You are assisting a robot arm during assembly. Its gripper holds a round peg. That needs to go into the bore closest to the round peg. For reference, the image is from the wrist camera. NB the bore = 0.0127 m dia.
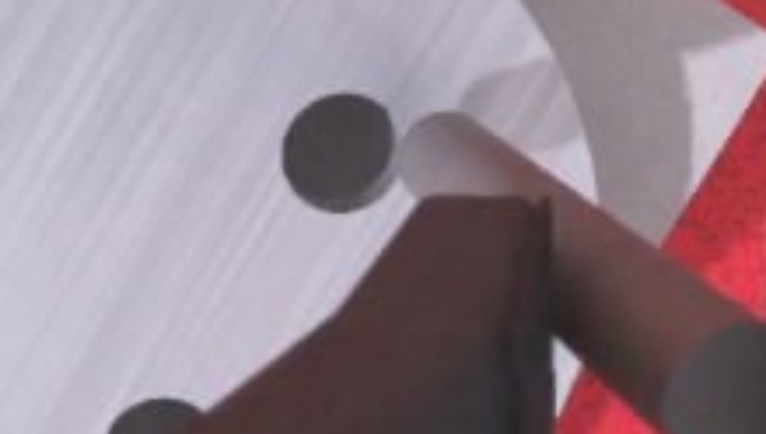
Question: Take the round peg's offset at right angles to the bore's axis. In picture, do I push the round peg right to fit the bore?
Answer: No
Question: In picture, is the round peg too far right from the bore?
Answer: Yes
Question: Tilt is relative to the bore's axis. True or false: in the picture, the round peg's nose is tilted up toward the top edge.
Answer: False
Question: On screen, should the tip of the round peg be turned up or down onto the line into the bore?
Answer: up
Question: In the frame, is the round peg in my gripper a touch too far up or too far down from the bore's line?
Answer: up
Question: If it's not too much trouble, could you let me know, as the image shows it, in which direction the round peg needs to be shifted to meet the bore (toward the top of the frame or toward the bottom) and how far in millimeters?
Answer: Toward the bottom of the frame, 1 mm
